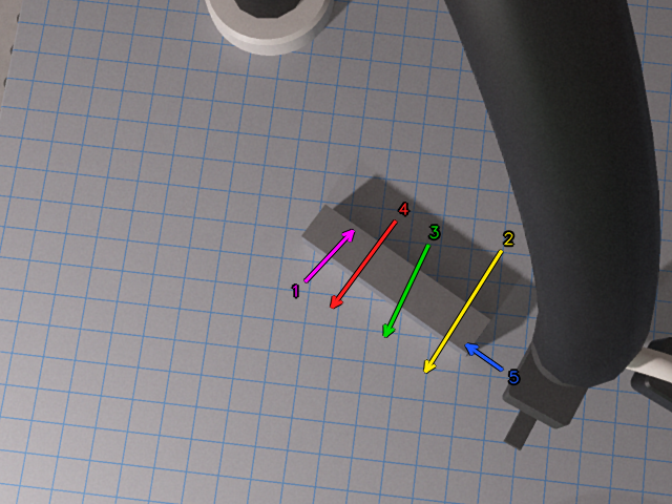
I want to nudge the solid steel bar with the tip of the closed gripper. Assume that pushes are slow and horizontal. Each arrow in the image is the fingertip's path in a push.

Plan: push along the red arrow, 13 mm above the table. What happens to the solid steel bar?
It slides, and turns counterclockwise by about 45° (seen from above).
